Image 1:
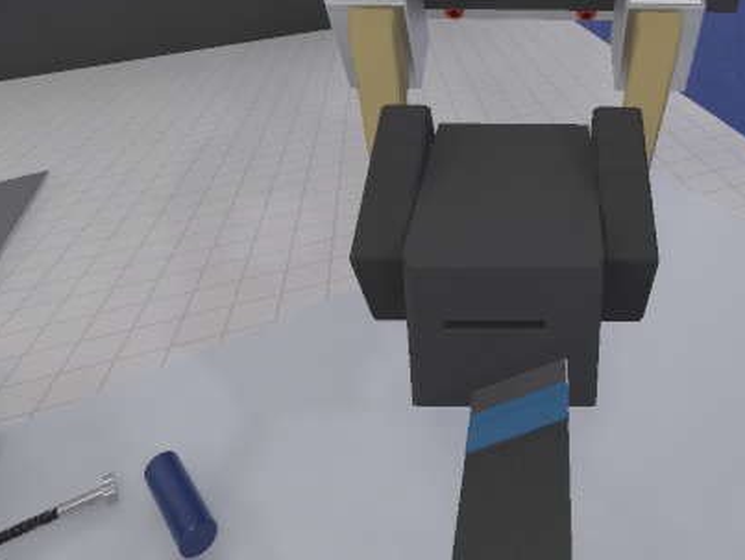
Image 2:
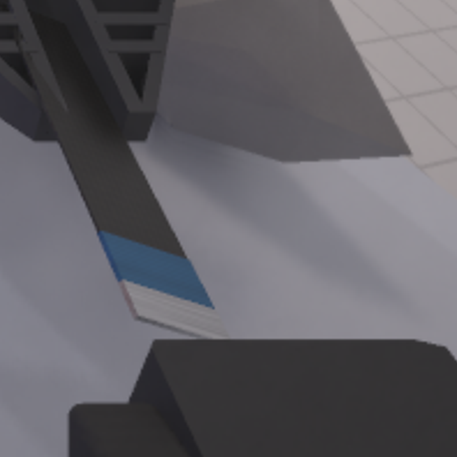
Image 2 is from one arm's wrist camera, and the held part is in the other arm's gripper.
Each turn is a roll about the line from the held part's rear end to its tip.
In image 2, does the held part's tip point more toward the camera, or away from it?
toward

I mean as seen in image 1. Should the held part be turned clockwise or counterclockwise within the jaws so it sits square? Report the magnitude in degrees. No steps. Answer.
26° clockwise
